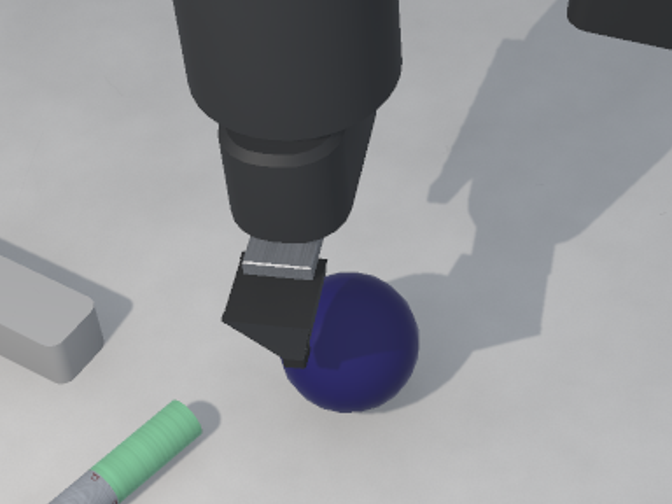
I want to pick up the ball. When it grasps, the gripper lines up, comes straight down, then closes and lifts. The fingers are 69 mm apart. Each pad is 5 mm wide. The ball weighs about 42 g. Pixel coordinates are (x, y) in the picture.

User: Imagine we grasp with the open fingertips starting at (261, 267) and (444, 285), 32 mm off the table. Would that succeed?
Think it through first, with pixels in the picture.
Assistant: Way in: clear.
The fingers overlap it by 3 mm from their tips.
They only catch its edge, so the first finger pushes it aside.
Answer: No.
